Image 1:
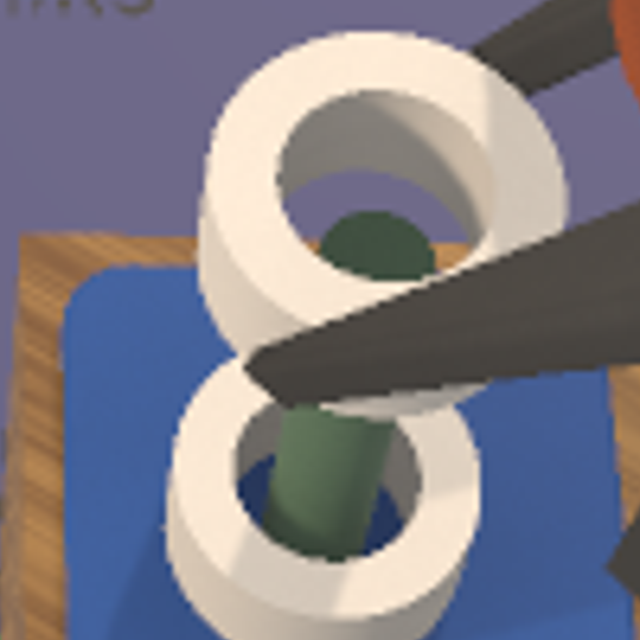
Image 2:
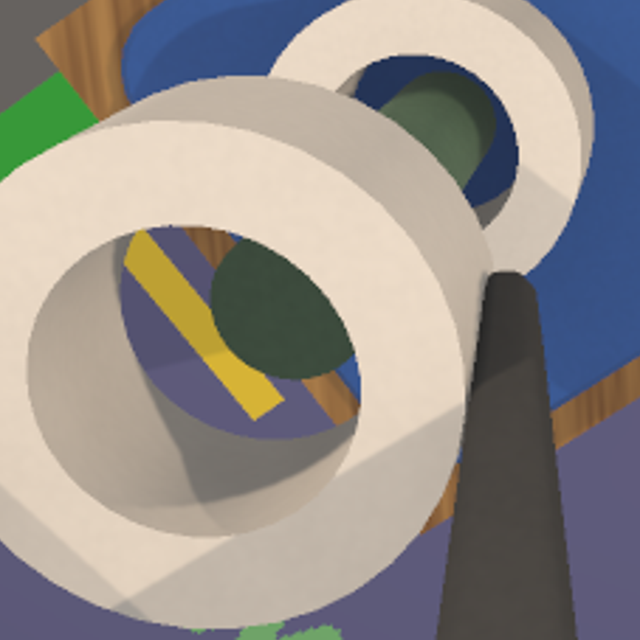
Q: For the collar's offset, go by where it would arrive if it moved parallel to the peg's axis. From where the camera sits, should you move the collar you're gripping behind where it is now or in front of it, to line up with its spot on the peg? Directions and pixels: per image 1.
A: Behind
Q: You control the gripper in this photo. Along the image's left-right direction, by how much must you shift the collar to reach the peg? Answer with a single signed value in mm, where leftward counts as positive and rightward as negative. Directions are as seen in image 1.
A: -0.7 mm
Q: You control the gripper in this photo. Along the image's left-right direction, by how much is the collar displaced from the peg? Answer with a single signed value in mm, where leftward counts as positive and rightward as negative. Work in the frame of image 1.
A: +0.7 mm
